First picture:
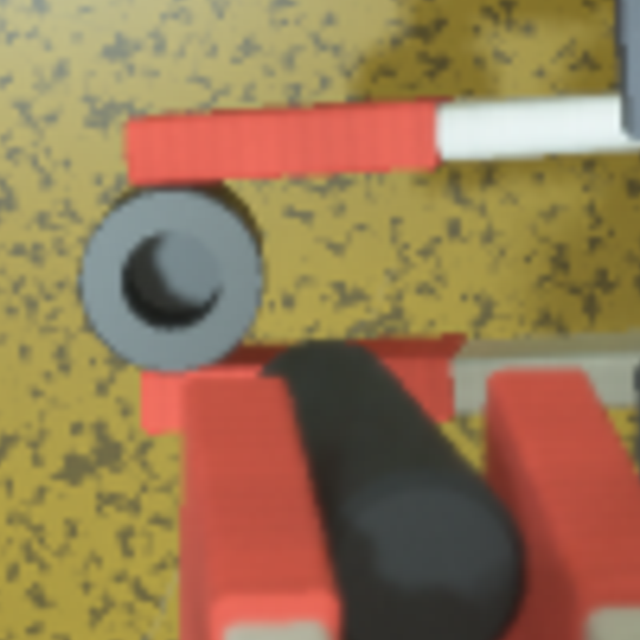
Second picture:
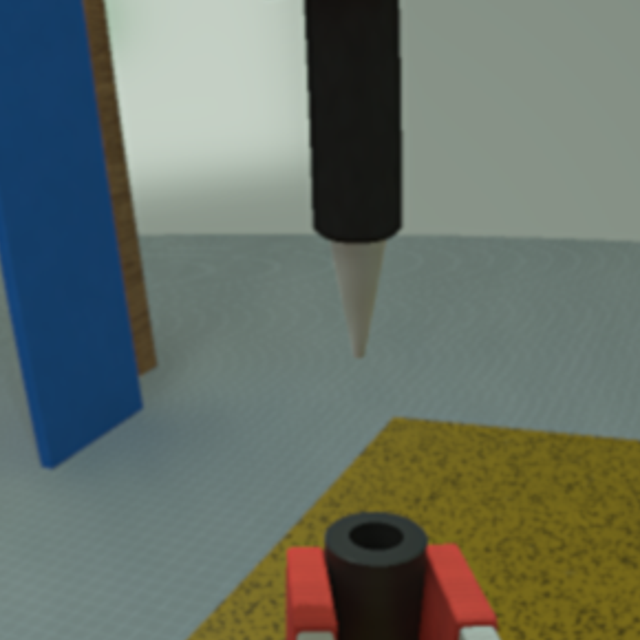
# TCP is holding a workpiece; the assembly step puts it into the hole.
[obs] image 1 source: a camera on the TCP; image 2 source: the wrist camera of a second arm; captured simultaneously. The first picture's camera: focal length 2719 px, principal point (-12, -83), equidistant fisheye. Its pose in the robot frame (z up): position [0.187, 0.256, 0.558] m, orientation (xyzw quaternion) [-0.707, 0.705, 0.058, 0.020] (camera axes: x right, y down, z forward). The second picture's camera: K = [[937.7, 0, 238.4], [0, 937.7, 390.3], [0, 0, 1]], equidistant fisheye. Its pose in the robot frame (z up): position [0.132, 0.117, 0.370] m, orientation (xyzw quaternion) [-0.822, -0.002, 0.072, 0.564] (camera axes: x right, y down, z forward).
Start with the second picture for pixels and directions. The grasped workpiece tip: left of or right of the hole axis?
left

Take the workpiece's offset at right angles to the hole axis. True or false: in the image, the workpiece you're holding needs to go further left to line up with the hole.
False

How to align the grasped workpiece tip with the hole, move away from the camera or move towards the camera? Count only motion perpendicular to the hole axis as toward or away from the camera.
away

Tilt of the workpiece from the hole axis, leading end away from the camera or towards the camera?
away

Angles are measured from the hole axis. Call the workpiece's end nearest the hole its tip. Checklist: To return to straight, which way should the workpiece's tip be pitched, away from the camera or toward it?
The tip should be pitched 4.6° toward the camera.
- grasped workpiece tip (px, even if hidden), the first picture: (299, 378)
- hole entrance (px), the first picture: (171, 281)
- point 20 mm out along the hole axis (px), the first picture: (165, 301)
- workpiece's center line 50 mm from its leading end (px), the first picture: (368, 489)
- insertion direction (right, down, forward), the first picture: [0.10, 0.04, 0.99]
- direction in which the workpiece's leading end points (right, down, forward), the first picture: [0.02, 0.01, 1.00]
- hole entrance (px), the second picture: (376, 535)
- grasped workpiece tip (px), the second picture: (358, 355)
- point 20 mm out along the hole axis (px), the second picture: (380, 438)
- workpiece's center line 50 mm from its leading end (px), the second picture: (352, 28)
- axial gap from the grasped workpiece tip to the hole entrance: 40.0 mm
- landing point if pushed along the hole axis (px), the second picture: (352, 573)
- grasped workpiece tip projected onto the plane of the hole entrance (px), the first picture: (293, 328)

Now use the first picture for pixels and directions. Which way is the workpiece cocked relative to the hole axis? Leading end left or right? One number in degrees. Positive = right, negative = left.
-4.5

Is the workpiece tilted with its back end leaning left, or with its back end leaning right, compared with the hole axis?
right

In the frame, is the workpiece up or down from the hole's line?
It's down from the line in the frame.

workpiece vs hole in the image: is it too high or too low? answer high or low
low
